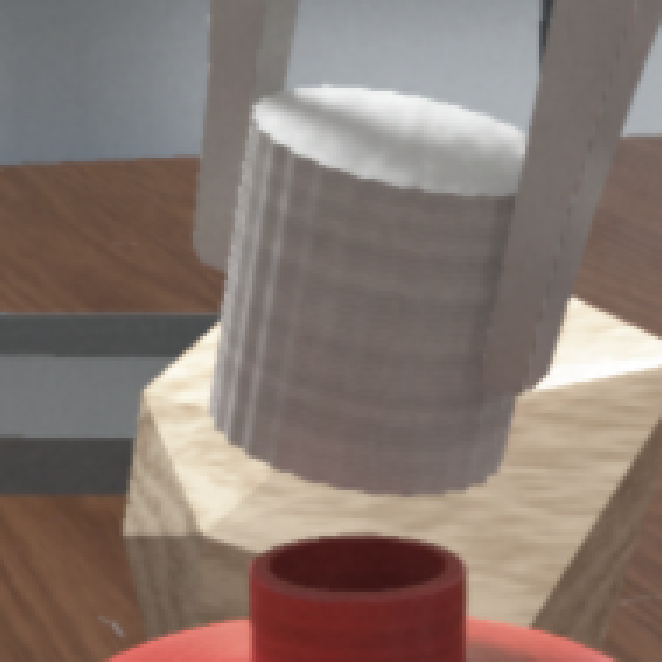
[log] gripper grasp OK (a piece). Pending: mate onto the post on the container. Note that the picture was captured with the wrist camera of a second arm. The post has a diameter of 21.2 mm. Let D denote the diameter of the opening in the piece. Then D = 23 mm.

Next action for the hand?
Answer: Tilt the piece's top 10.2 deg left and 8.7 deg to the far side, pivoting on its bottom. Move the piece 2.7 mm to the near side. Then push it straight on.

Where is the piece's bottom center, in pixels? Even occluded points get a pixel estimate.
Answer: (356, 430)

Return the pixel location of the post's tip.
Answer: (357, 564)

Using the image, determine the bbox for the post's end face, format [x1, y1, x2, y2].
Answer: [252, 534, 462, 597]

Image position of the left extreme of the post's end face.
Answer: (252, 565)

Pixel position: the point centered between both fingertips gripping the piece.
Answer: (363, 323)

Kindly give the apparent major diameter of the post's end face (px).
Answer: 210

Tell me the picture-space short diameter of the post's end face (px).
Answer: 63

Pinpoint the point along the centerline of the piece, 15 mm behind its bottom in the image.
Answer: (383, 281)

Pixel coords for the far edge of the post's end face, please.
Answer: (357, 534)

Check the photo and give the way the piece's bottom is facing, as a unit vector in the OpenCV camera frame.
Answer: [-0.19, 0.84, 0.51]

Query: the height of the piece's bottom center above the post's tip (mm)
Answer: 12.5

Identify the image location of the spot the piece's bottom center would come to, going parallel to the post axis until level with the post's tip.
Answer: (357, 556)

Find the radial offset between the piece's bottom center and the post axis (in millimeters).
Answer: 2.7
